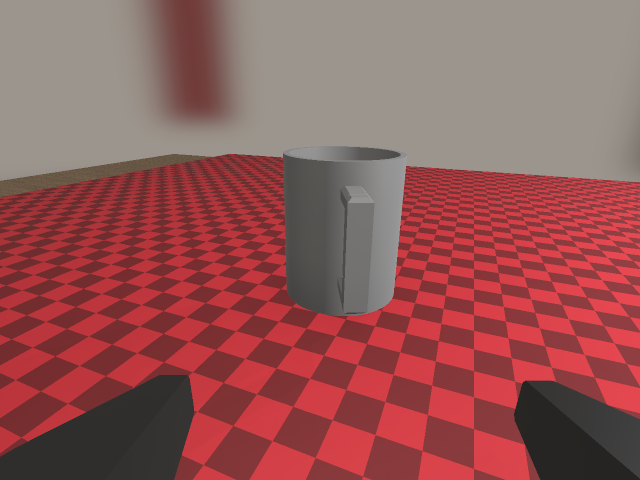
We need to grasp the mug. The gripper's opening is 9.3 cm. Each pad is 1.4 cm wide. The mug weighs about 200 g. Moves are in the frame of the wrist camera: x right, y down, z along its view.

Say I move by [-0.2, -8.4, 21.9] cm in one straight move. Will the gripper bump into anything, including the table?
Yes

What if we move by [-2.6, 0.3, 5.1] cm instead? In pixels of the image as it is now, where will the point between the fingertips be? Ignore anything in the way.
[281, 350]

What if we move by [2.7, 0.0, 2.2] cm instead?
[425, 368]
